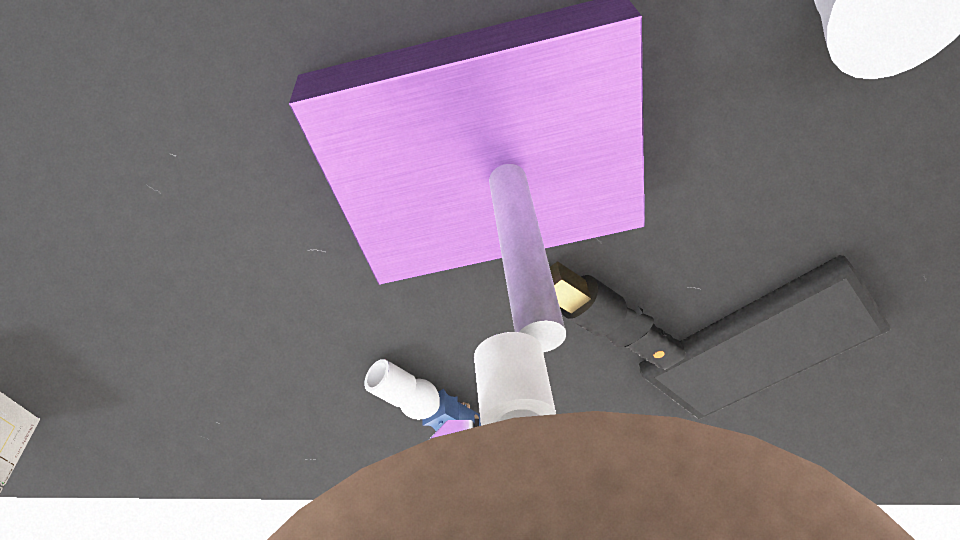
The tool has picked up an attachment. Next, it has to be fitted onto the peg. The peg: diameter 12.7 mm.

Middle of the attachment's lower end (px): (508, 353)
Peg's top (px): (541, 337)
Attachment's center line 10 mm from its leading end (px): (513, 386)
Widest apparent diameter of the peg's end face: 50 px
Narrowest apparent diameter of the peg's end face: 31 px
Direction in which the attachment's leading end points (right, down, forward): [-0.09, -0.69, 0.72]
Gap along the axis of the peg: 2.4 mm
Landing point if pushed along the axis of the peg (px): (507, 345)

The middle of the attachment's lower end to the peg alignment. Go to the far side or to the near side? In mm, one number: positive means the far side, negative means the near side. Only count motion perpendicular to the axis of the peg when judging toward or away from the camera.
-0.9

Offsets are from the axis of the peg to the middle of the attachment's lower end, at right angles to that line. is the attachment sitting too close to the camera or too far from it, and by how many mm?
too far from the camera, 0.9 mm

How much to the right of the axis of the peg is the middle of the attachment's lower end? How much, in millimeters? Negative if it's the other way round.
-8.9

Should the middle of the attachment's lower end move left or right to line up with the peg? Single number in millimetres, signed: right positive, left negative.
8.9
